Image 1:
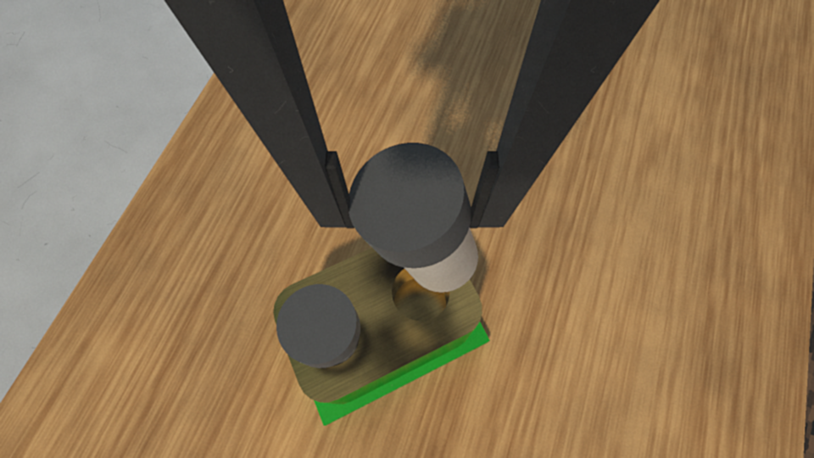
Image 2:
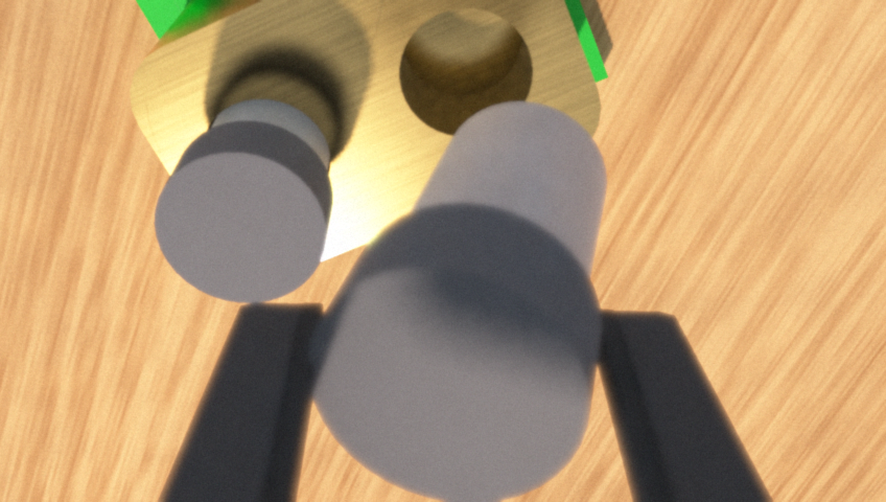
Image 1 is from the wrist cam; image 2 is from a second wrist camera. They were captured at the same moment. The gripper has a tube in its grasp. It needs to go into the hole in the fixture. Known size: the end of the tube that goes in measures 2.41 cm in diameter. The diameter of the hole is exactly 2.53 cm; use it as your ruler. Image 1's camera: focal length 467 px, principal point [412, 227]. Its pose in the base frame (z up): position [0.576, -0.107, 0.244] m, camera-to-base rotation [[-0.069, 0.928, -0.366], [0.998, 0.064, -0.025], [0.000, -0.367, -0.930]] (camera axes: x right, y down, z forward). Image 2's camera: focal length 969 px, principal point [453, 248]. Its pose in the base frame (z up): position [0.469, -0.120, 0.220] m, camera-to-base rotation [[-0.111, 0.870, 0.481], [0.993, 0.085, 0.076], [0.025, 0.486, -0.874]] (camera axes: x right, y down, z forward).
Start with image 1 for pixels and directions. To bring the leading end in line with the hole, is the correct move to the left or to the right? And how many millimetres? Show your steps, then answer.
Leading end at [443, 258], hole at [420, 291]
Gap along the axis ≈ 46.2 mm
Pushed straight in, it lands at [436, 290]
Its miss has a component of 15.9 px to the right
Scale that way ≈ 2.29 px/mm
Offset = 15.9 / 2.29 = 6.9 mm
Answer: 6.9 mm left
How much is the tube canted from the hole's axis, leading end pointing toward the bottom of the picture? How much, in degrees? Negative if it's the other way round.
0
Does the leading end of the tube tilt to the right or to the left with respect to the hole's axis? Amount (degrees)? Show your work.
Leading end at [443, 258]
50 mm back along its center line: [407, 199]
If it were straight, that would be at [455, 195]
The difference has a component of 48.5 px to the left
At about 4.07 px/mm, that's 48.5 / 4.07 = 11.9 mm
Its tail end leans asin(11.9 / 50) = 14° that way, so its leading end points to the right
Answer: 14° right
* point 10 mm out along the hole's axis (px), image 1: [421, 286]
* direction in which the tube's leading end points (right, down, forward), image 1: [0.24, 0.35, 0.91]
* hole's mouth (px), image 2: [466, 74]
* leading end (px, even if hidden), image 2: [524, 177]
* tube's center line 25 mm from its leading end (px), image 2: [494, 259]
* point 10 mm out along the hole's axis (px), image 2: [468, 93]
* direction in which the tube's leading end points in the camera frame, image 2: [0.21, -0.47, 0.85]
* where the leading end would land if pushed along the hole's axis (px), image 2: [502, 73]
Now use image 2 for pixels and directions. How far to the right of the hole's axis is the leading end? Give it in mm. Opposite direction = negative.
6.9
